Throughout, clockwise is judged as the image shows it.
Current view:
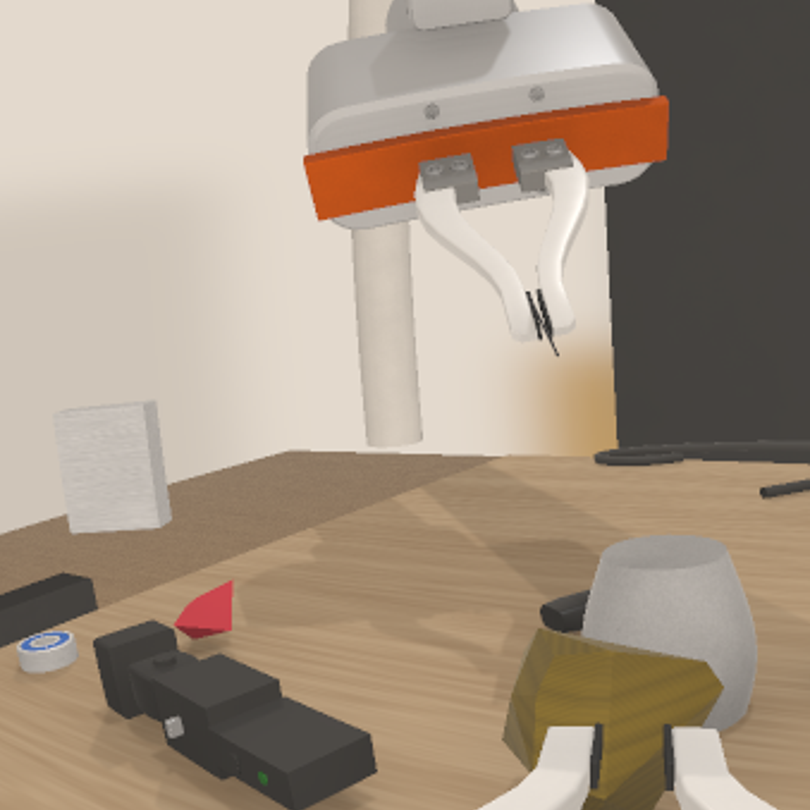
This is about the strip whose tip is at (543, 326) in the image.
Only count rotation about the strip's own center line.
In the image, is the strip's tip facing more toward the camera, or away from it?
Toward

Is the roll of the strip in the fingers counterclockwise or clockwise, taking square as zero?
Counterclockwise
